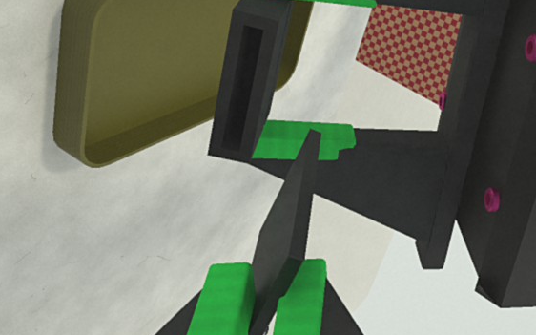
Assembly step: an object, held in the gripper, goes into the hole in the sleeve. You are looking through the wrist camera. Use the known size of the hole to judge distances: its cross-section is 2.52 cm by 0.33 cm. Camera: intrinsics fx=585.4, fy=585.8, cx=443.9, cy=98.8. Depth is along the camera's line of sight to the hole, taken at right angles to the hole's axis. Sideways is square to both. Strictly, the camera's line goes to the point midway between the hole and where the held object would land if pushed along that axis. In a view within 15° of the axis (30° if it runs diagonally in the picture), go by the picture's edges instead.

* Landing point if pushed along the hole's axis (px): (296, 158)
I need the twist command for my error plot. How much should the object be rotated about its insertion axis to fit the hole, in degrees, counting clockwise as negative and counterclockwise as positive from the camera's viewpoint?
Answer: 11°
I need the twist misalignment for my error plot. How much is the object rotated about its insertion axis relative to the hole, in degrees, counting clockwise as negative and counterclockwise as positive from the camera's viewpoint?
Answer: -11°
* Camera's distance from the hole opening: 11.2 cm
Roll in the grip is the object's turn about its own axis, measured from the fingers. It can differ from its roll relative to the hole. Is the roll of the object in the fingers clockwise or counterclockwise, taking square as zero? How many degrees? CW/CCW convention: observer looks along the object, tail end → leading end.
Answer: Clockwise, 26 deg
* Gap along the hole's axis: 8.2 mm
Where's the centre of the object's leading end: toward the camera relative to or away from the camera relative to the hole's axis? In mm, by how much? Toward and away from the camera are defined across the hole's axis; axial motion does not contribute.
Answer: Away, 9.9 mm
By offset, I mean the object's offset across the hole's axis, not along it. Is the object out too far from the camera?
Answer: Yes
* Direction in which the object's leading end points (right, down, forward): [-0.12, -0.45, 0.89]
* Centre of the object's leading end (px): (289, 182)
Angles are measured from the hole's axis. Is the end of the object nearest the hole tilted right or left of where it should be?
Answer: left
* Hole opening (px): (241, 91)
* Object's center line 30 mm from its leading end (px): (264, 311)
